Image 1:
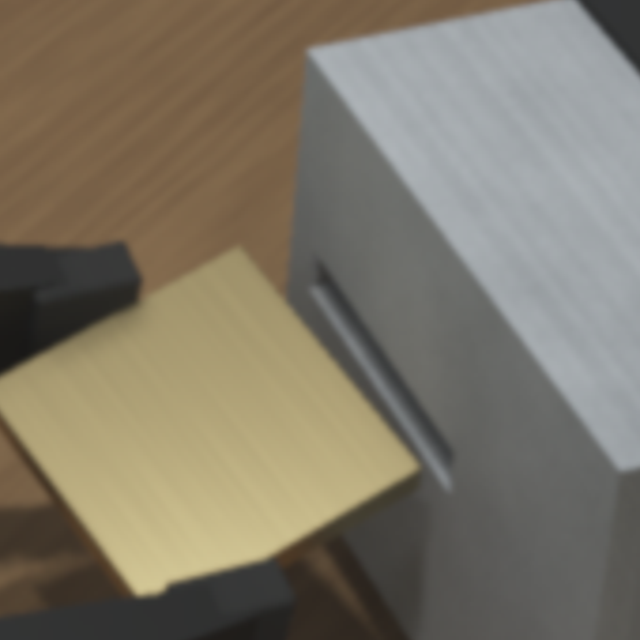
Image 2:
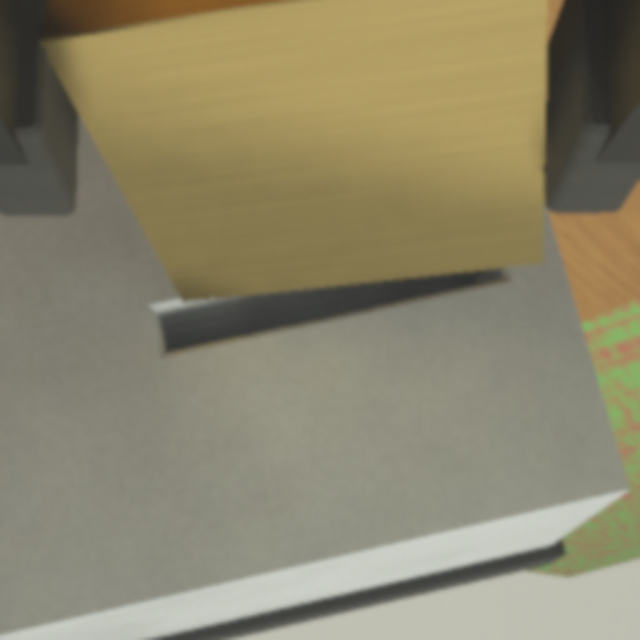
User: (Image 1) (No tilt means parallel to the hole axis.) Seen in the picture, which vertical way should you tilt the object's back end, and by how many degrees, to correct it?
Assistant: Up, 15.8°
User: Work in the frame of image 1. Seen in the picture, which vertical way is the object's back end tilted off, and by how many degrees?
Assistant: Down, 15.8°
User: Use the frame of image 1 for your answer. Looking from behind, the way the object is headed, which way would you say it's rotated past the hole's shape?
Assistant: Clockwise.
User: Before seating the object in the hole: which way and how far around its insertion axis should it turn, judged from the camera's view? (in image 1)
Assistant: counterclockwise 12.5°
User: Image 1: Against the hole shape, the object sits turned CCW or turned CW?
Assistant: CW
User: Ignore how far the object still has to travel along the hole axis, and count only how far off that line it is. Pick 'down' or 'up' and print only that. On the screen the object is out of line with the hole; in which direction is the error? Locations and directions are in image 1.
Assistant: up
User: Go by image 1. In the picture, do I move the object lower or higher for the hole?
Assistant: Move it lower in the picture.
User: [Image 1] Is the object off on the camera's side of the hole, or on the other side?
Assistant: the other side
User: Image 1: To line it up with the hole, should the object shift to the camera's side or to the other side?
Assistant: the camera's side
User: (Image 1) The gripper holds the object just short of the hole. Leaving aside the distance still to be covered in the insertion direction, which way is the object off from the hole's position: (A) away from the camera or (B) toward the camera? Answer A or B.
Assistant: A
